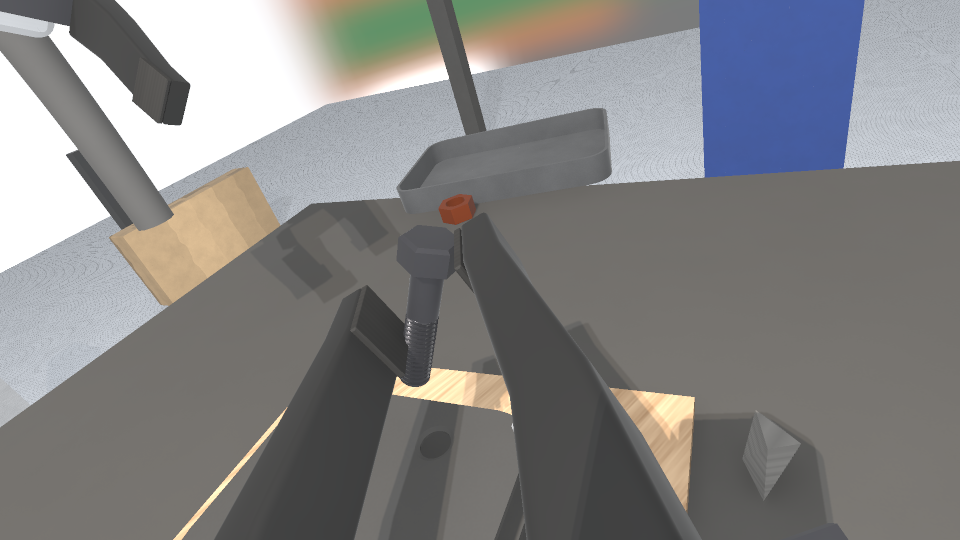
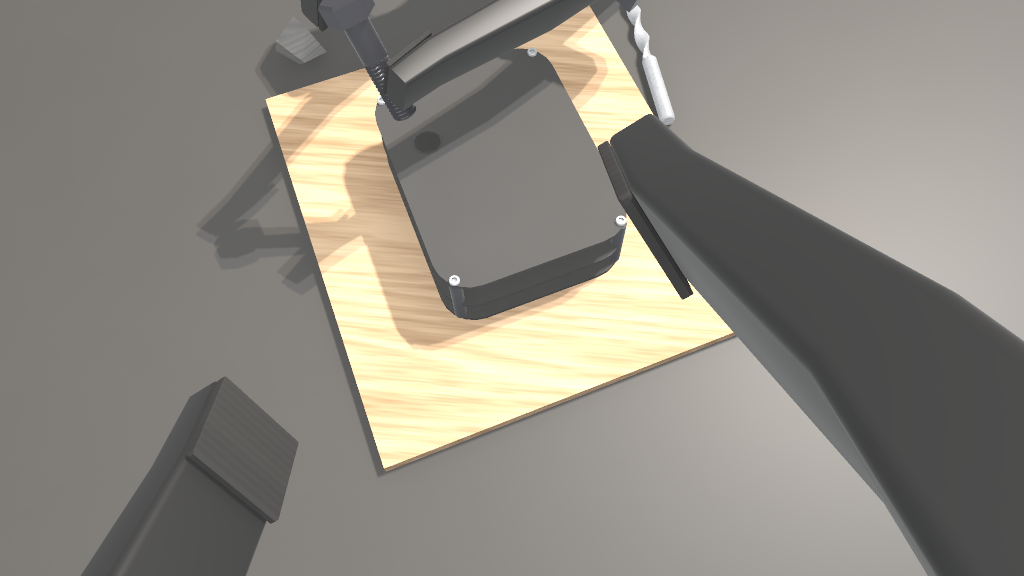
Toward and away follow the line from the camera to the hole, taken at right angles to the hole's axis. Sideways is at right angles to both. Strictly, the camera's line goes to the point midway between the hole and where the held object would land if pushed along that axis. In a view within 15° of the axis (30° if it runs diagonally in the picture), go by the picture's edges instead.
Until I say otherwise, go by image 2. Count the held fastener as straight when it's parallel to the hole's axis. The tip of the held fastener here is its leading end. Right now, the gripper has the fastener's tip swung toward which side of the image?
Right
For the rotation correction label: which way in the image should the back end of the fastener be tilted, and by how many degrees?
Right, 14°
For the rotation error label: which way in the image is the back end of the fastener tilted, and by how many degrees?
Left, 14°
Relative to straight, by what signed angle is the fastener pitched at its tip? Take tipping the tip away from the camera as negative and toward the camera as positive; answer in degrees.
+20°
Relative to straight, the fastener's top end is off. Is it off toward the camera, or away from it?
away
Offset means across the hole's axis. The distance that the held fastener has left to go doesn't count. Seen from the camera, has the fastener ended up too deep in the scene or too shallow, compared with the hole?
Too shallow
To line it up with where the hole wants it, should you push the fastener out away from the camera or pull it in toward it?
Push out
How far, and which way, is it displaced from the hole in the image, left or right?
6.2 mm left
